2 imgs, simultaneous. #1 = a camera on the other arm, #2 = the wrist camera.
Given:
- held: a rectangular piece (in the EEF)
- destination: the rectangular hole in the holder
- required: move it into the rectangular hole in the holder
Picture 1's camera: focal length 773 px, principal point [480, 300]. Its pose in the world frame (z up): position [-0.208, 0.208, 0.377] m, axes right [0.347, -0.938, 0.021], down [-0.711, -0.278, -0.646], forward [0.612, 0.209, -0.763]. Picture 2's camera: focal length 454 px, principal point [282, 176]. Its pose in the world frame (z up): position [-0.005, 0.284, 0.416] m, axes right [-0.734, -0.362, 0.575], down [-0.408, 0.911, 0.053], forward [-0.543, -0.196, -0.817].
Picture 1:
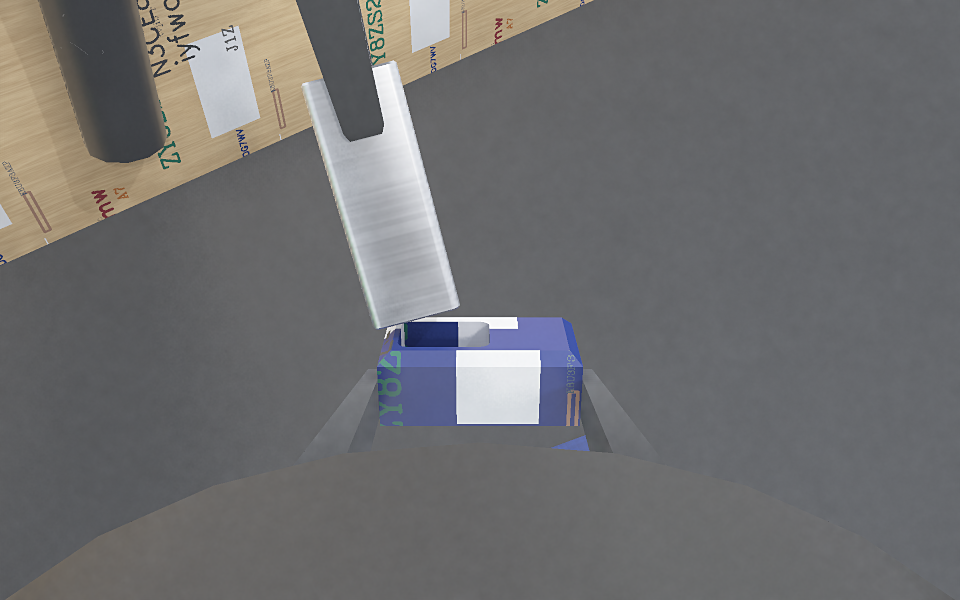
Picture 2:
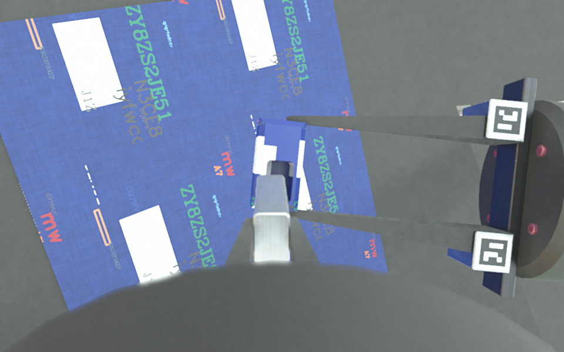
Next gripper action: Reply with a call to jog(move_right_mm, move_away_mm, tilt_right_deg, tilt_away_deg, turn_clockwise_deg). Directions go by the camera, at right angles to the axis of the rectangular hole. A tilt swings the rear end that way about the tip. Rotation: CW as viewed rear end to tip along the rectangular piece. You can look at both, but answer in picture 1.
jog(5.7, -3.9, 13, -6, 6)
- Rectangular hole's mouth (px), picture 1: [444, 333]
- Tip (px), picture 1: [416, 311]
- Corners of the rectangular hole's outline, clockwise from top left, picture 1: [402, 321], [489, 321], [490, 346], [396, 346]
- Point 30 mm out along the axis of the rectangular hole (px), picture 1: [442, 193]
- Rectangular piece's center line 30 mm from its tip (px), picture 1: [378, 173]
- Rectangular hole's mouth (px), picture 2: [278, 181]
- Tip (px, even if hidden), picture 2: [270, 194]
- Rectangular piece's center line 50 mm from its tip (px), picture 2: [271, 239]
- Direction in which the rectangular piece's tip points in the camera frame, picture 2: [-0.03, -0.26, 0.97]
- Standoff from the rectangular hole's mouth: 3.5 mm
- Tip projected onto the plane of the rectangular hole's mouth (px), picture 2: [269, 194]
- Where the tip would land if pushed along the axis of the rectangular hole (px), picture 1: [417, 326]

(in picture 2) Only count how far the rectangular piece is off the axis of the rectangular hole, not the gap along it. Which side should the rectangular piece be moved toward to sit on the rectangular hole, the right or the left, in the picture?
right

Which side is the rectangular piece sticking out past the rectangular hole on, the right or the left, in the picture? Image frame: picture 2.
left
